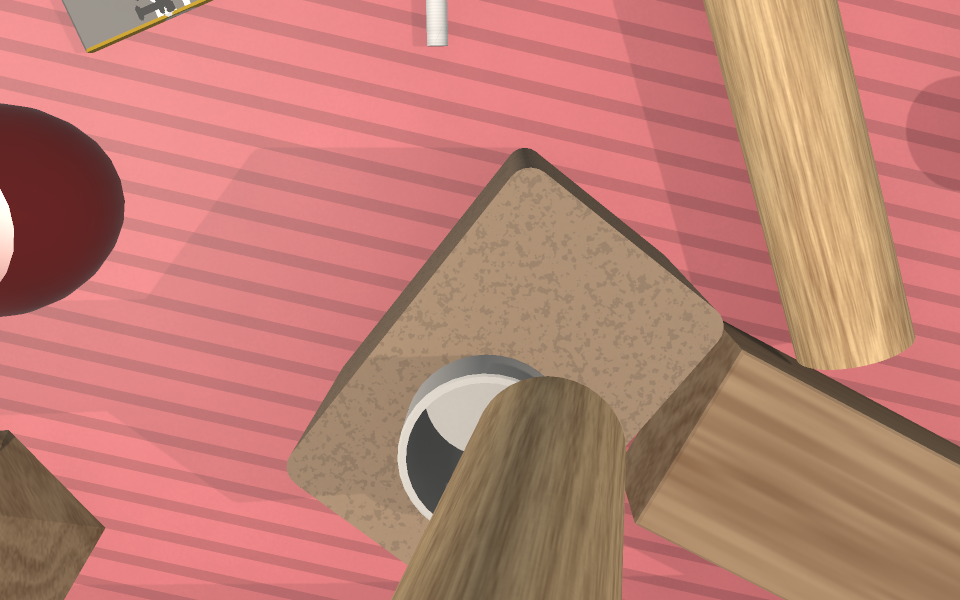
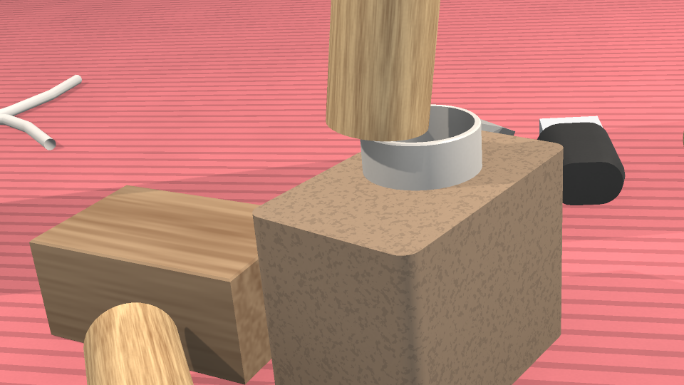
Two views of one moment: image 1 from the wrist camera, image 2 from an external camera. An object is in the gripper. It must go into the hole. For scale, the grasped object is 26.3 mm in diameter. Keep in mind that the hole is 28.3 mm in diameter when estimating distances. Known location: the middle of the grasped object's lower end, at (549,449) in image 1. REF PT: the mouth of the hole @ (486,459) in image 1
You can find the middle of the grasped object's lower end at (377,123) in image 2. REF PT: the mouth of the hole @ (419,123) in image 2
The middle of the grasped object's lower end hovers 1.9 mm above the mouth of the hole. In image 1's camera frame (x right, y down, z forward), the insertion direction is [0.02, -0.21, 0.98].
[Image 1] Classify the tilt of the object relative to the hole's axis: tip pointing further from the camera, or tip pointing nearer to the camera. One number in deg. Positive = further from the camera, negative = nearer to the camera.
1
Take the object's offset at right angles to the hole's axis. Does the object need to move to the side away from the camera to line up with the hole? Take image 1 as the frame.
Yes
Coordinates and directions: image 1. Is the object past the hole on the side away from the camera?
No
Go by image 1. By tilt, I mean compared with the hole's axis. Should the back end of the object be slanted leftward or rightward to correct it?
It should be slanted rightward.
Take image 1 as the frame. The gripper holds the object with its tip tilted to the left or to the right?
The tip is tilted to the right.
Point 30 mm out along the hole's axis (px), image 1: (481,539)
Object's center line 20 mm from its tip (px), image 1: (537,496)
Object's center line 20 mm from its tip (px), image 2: (382,46)
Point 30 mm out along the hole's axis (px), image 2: (413,7)
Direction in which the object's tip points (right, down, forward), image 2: [-0.05, 0.91, 0.40]
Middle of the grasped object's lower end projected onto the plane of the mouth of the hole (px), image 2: (377,130)
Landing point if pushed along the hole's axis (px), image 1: (548,445)
